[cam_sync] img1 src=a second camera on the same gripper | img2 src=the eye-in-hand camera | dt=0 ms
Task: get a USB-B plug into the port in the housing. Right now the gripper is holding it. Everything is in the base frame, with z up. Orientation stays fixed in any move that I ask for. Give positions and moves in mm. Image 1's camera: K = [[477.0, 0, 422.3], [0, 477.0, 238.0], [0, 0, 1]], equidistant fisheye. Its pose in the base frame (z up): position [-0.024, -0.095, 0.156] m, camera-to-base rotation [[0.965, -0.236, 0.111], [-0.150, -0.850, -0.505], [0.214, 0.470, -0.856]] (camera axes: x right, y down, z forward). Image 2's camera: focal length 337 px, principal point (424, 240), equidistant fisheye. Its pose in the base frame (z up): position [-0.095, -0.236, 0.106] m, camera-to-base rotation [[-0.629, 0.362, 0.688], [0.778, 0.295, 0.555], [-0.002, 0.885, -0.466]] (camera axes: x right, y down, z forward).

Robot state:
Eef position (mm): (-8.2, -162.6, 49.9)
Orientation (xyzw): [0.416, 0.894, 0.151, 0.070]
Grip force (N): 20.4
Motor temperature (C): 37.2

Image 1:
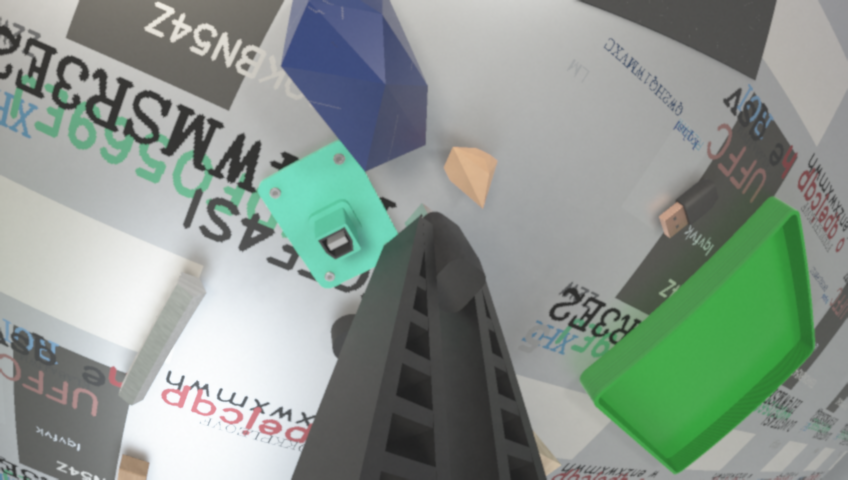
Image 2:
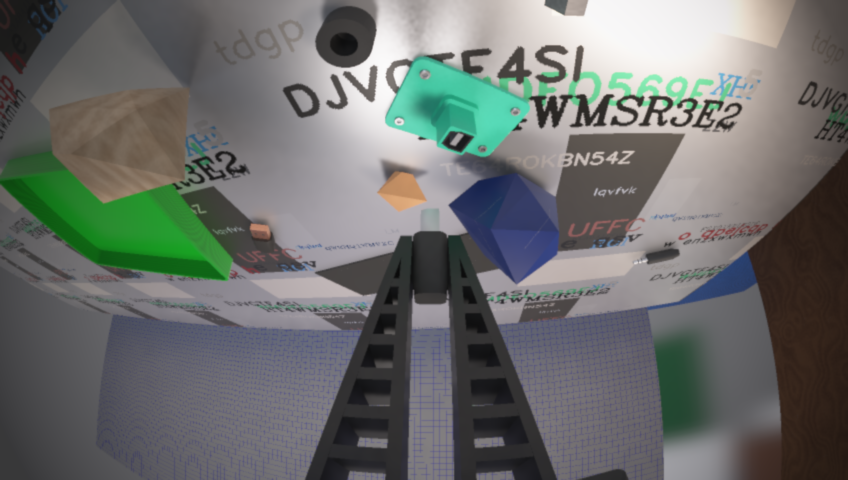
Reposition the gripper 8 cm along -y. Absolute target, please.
(-8.2, -242.6, 49.9)

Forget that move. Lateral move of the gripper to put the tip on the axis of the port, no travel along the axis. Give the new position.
(-35.2, -172.2, 49.9)
